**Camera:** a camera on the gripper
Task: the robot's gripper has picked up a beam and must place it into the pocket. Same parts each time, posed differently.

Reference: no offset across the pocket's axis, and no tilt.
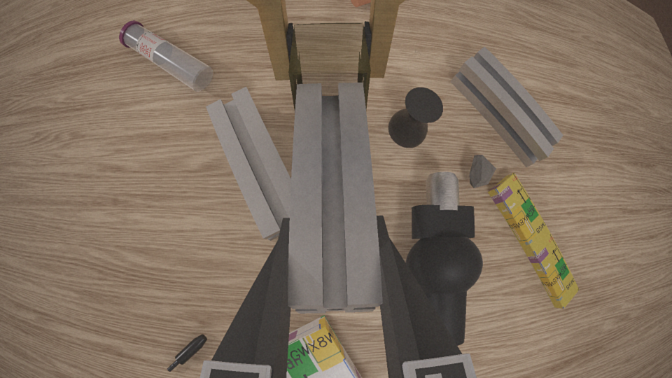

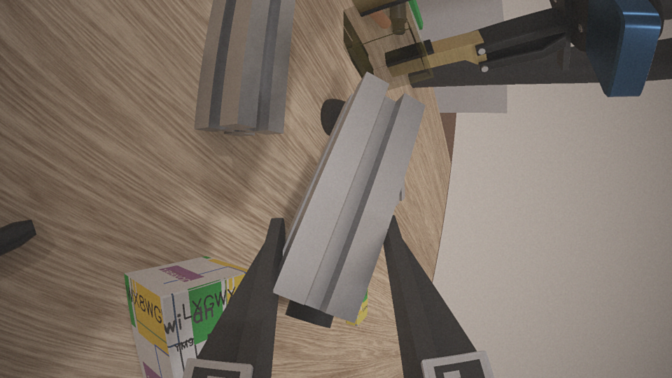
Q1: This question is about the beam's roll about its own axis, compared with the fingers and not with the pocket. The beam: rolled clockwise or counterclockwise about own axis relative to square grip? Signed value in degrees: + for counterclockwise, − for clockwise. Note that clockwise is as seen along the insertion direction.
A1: -19

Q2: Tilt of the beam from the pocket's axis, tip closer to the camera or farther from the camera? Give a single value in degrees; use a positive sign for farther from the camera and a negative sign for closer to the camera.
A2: -3

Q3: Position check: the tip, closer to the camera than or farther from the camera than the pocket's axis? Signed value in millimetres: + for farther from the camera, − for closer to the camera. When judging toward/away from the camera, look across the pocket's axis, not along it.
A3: +2

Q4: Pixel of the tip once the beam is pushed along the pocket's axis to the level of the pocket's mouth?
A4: (378,67)

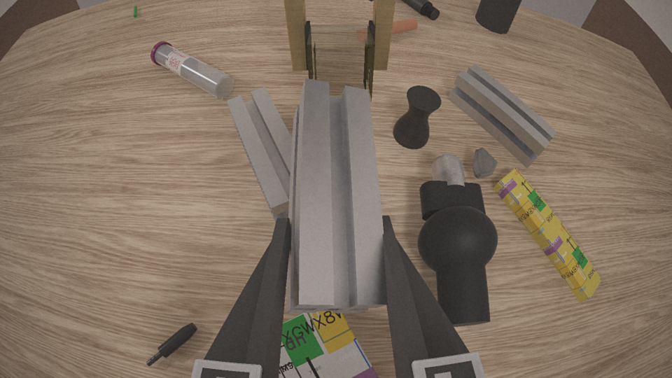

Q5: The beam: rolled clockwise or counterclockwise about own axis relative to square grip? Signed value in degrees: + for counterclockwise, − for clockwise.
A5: -16

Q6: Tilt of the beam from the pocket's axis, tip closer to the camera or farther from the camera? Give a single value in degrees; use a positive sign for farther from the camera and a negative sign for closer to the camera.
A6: -17

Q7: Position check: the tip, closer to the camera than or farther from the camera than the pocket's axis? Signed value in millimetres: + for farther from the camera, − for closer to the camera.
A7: +1

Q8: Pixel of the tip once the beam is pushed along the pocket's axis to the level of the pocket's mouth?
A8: (329,75)

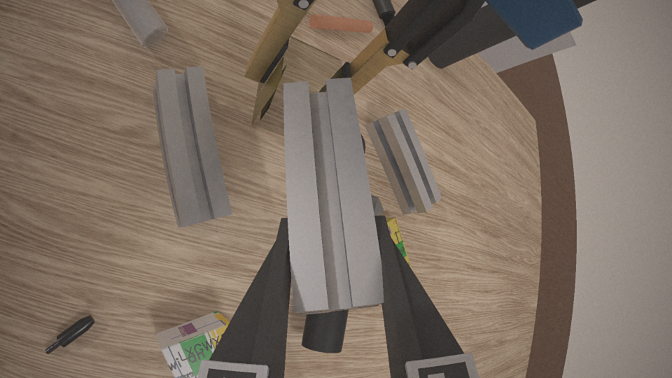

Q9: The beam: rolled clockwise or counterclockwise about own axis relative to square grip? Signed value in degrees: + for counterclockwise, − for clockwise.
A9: 0

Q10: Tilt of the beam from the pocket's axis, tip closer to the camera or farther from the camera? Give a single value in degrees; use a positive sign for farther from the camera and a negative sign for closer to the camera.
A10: -3

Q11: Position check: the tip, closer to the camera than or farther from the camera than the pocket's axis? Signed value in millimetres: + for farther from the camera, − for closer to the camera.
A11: -19

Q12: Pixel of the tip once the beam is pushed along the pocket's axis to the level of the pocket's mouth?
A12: (318,93)

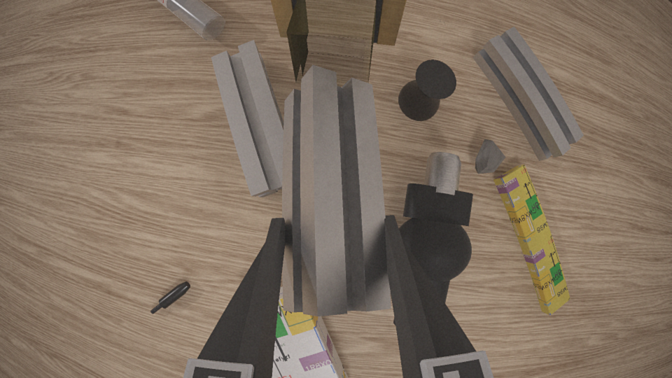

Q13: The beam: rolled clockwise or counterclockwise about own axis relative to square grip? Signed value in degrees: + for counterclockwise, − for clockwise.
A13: -30

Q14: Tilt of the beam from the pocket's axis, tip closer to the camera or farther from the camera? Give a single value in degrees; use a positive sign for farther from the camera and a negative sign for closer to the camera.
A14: 0

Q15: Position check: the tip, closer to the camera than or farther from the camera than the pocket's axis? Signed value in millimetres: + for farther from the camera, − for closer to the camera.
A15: +6

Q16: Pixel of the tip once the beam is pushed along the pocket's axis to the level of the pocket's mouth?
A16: (330,70)

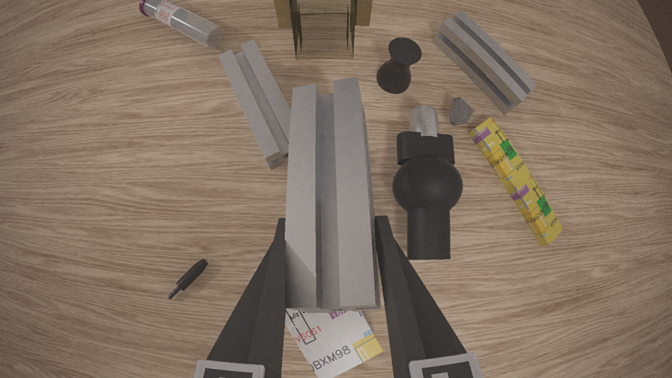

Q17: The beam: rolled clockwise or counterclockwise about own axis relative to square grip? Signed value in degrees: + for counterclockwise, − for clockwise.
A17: +11

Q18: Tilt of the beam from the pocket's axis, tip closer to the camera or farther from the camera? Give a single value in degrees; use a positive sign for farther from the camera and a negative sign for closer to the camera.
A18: -1

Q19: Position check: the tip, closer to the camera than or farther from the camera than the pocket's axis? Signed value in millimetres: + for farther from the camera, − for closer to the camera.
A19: -2

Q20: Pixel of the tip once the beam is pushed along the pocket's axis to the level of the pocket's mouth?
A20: (329,34)
